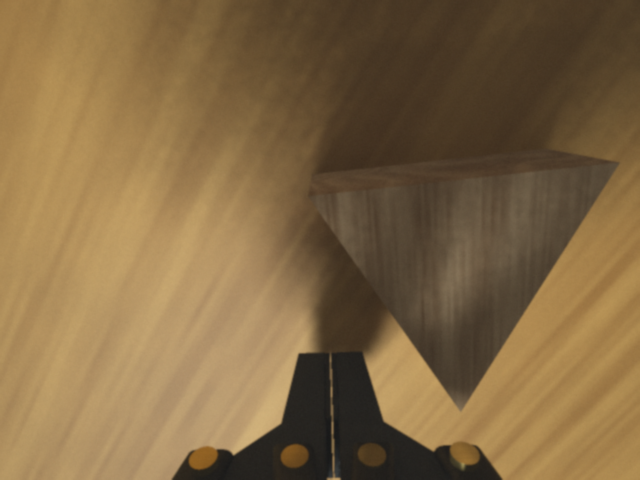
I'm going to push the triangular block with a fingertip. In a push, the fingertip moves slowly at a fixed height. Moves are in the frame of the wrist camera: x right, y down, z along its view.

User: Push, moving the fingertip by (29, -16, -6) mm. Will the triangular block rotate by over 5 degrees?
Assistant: Yes
